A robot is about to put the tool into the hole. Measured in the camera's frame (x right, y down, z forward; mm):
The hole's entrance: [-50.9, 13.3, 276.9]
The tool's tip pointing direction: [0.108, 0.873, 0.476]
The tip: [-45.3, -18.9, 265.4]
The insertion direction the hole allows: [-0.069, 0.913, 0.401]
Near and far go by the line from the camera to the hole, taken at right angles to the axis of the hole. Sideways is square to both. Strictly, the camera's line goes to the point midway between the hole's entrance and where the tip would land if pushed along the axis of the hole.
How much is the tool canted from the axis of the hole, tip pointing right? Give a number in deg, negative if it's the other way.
11
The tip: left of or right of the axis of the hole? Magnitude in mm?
right, 3.6 mm
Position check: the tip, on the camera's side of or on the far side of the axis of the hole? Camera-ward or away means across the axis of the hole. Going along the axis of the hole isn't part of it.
far side
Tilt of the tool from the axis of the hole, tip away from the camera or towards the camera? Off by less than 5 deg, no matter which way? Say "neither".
neither
